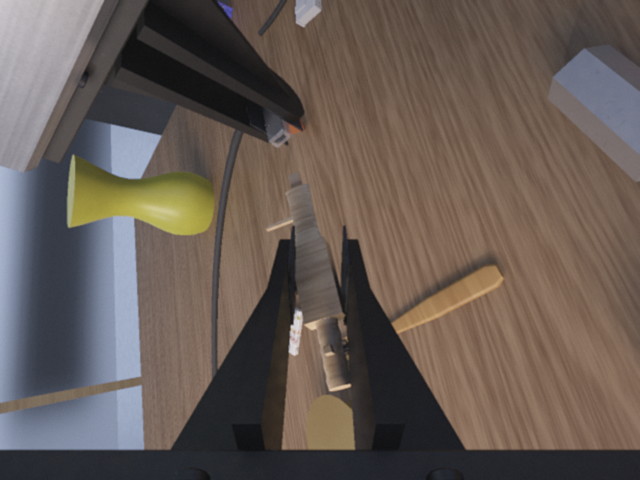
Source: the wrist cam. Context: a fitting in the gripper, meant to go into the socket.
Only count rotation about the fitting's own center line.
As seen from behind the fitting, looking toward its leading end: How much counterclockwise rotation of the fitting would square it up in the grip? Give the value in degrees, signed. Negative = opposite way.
-20
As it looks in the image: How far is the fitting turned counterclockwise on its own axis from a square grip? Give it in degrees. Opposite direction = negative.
+20
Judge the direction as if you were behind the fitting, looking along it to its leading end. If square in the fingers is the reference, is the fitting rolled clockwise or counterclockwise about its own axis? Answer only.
Counterclockwise
